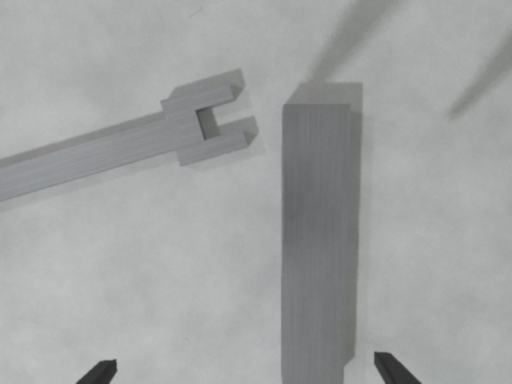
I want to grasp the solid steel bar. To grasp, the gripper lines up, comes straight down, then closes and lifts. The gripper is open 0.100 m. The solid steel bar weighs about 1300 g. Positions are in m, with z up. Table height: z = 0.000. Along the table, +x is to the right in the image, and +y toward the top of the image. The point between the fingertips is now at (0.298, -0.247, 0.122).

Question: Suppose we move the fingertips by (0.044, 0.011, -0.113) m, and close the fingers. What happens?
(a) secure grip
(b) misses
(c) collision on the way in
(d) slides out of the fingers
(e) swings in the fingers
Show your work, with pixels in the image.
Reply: Open fingertips: (241, 252) and (382, 248)
Their height above the table: 0.009 m
Way in: clear.
The fingers overlap it by 0.011 m from their tips.
Width at the pads: 0.042 m
Once gripped, the pads press on it head-on.
Weight: about 1300 g
Center of mass: (312, 250), 0.001 m horizontally from the middle of where it's gripped
The pads can hold that.
Answer: a

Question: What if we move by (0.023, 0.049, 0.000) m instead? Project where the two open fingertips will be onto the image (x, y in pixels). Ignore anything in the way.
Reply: (173, 240) and (441, 232)
